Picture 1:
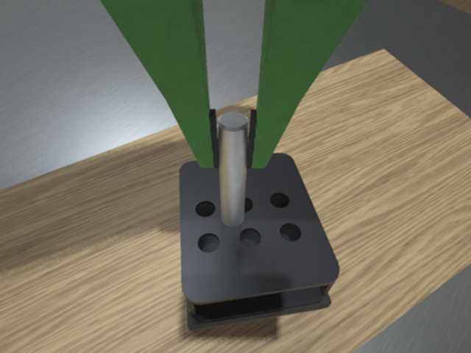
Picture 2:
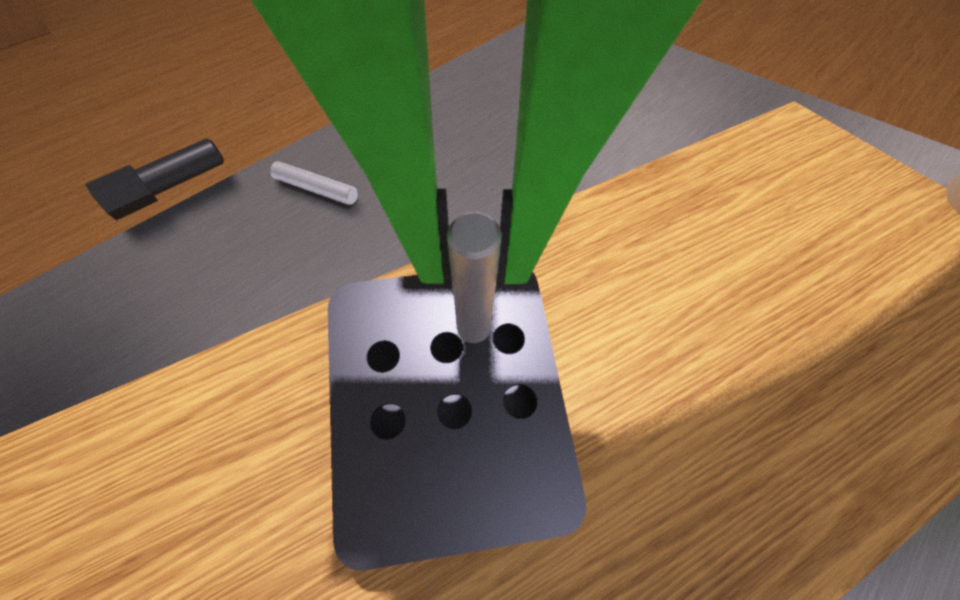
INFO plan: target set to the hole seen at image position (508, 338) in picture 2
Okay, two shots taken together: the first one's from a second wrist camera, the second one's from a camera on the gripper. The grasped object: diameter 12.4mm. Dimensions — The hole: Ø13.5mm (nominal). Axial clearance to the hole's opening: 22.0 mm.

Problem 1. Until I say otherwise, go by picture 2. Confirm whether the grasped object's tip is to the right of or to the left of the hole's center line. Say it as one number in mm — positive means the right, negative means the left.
-13.9
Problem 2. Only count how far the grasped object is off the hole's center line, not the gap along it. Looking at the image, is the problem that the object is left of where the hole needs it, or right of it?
It's left of it.
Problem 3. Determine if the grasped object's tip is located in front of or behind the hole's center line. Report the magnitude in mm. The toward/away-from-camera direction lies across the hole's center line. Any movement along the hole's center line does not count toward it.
in front, 4.6 mm
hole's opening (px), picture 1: [208, 242]
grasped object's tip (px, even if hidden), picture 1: [232, 218]
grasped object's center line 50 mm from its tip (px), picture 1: [232, 150]
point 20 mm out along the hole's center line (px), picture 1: [206, 224]
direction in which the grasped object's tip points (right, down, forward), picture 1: [-0.01, 0.68, 0.73]
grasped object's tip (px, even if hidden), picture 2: [473, 327]
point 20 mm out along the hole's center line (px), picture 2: [512, 322]
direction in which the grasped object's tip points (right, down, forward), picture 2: [-0.01, 0.39, 0.92]
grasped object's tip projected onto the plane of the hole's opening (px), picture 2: [473, 344]
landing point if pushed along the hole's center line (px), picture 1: [232, 238]
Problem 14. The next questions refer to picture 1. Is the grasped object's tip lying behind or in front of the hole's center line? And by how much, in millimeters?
behind, 1.5 mm
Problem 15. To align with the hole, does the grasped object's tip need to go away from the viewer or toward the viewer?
toward
